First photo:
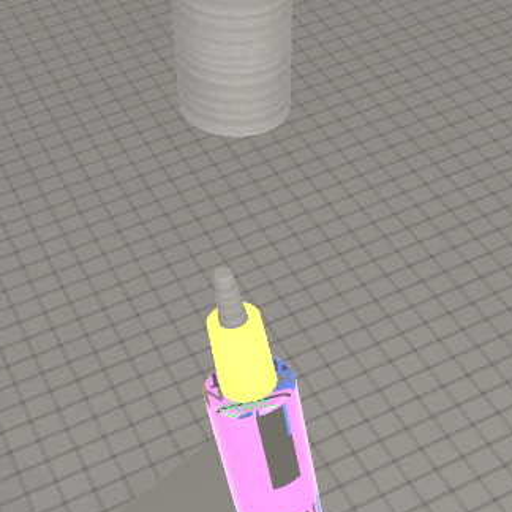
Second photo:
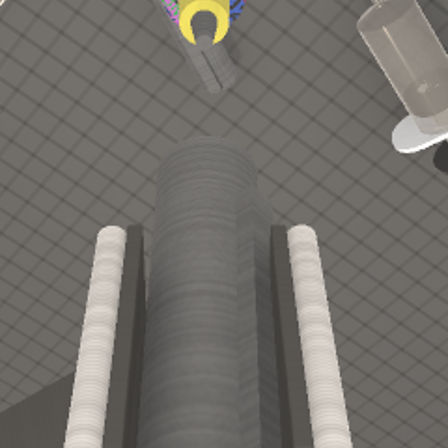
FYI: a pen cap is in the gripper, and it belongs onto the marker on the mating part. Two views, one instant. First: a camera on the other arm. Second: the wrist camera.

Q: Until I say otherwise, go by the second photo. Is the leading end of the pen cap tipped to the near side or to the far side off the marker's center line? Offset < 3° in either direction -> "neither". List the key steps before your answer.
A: Leading end at [207, 173]
30 mm back along its center line: [204, 353]
If it were straight, that would be at [208, 314]
The difference has a component of 42.4 px to the far side
At about 7.34 px/mm, that's 42.4 / 7.34 = 5.8 mm
Its rear end leans asin(5.8 / 30) = 11° that way, so its leading end points to the near side
Answer: Near side

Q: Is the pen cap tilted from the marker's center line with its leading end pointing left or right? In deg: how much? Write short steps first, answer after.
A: Leading end at [207, 173]
30 mm back along its center line: [204, 353]
If it were straight, that would be at [208, 314]
The difference has a component of 4.2 px left
At about 9.26 px/mm, that's 4.2 / 9.26 = 0.5 mm
Its rear end leans asin(0.5 / 30) = 1° that way, so its leading end points right
Answer: Right, 1°

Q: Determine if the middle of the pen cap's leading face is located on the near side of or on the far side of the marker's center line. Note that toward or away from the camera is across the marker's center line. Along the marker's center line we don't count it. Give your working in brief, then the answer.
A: The second photo: leading end at [207, 173], marker at [204, 43]
The first photo: leading end at [235, 105], marker at [222, 272]
Let g be the gap along the axis, d the offset away from the second photo's camera, and s the offset to the right in the second photo
s ≈ 0.4 mm
In the second photo it looks 17.2 mm out along the axis: 0.38 g + 0.92 d = 17.2
In the first photo it looks 19.1 mm out along the axis: 0.82 g - 0.36 d + 0.45 s = 19.1
Solving: g = 26.5 mm, d = 7.8 mm
Answer: Far side

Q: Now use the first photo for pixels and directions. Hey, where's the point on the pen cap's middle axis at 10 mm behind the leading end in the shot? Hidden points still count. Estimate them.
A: [232, 29]

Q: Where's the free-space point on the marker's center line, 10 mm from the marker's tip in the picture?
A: [207, 212]

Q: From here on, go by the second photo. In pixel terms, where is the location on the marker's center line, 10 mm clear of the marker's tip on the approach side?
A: [204, 69]

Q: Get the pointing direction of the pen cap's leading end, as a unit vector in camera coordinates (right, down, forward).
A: [0.02, -0.62, 0.78]

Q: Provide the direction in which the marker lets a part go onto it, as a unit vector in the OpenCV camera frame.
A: [0.01, -0.46, 0.89]

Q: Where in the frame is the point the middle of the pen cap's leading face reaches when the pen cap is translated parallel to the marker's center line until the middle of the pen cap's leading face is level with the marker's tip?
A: [206, 88]

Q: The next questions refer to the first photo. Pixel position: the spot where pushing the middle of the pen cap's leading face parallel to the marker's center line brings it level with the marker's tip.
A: [270, 281]
